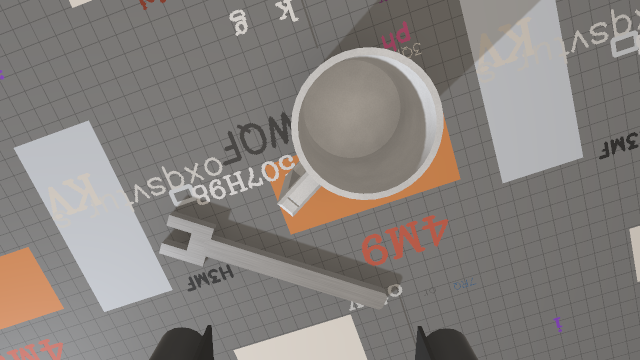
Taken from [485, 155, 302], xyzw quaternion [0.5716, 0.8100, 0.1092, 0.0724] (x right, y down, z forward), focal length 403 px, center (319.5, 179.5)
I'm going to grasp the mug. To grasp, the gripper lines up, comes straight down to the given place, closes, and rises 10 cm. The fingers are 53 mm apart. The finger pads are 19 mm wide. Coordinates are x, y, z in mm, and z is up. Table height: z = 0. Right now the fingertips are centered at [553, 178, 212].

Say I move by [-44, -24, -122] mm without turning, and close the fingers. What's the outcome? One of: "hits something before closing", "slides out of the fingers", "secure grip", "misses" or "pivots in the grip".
secure grip
